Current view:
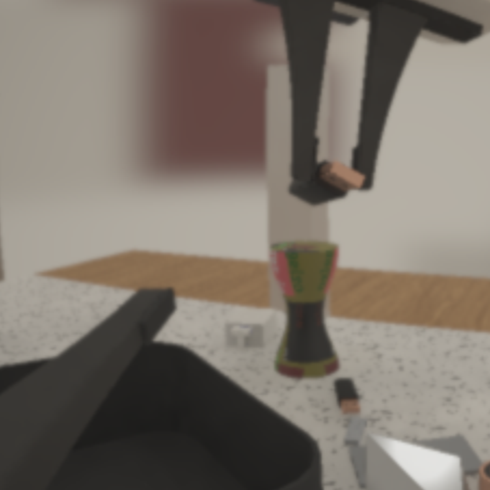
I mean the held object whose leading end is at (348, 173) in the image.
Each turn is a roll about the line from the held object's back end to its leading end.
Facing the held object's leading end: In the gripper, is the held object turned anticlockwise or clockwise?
clockwise
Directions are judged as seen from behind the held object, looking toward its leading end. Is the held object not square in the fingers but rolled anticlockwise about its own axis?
yes
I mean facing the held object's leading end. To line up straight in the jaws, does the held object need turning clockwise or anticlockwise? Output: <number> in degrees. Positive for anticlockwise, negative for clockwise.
19
